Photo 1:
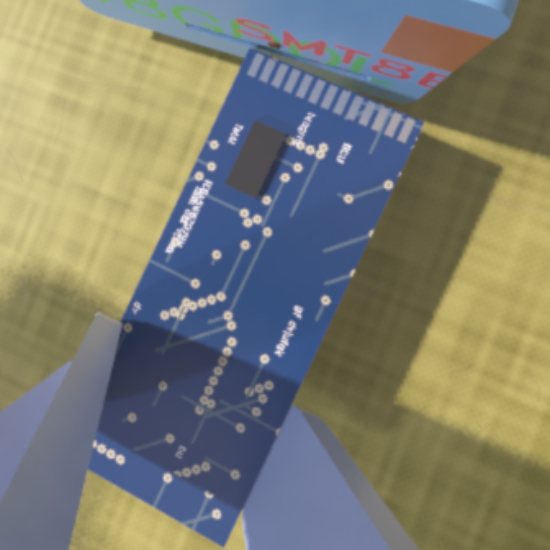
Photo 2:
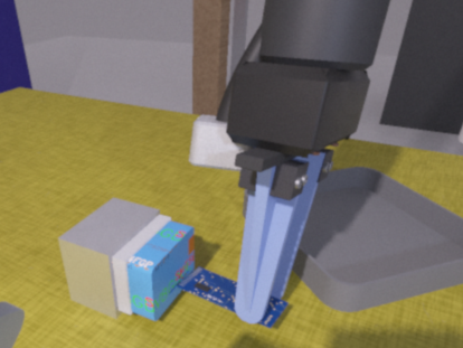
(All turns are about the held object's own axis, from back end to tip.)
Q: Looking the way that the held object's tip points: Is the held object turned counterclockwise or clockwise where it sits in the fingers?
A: Counterclockwise

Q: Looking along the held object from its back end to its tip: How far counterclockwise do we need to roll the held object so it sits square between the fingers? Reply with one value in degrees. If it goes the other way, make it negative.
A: -8

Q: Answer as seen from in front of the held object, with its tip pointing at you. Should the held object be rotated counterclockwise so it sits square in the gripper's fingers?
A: Yes

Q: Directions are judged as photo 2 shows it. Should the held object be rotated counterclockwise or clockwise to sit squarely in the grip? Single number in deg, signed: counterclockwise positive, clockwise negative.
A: -8

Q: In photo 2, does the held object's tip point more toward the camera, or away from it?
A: Away
